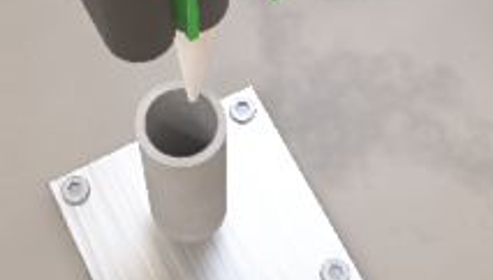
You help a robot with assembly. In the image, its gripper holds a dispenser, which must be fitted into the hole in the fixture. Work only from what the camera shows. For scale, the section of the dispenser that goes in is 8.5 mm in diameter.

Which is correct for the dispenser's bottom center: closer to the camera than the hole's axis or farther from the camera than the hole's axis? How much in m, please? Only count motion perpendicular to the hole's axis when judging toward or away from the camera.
0.003 m farther

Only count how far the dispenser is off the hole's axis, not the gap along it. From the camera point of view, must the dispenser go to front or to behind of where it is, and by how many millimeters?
To front, 3 mm

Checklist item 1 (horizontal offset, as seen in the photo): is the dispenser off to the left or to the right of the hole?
Right

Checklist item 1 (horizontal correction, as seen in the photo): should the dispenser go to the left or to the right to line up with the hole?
Left

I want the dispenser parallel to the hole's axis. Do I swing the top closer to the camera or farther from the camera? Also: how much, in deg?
4 degrees farther

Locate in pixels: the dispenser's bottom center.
(192, 98)

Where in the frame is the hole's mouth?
(181, 122)

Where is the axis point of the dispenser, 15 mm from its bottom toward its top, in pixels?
(192, 70)

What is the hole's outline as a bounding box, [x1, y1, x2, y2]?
[144, 88, 218, 157]

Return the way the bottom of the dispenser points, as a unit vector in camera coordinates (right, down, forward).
[0.02, 0.46, 0.89]

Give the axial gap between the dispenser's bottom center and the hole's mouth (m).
0.004

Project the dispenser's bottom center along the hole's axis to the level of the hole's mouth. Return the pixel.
(193, 106)
